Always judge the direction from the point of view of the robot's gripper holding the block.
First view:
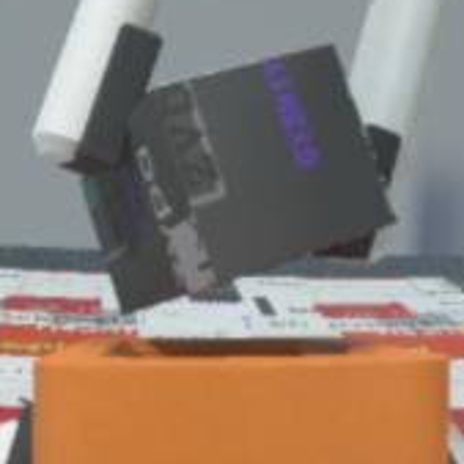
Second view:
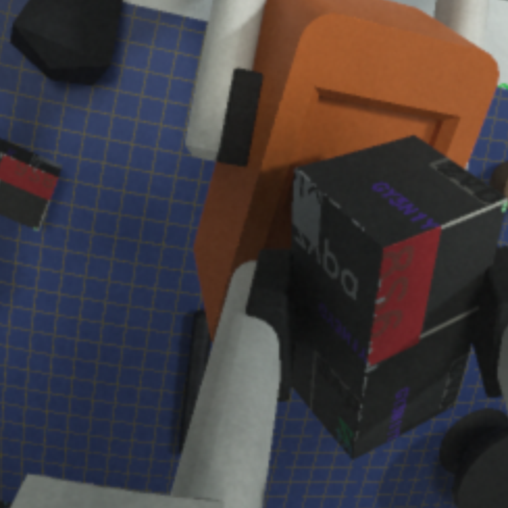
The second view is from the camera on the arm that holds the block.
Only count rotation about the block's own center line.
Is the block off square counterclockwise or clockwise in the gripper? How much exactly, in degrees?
5° clockwise
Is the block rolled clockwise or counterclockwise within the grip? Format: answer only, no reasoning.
clockwise
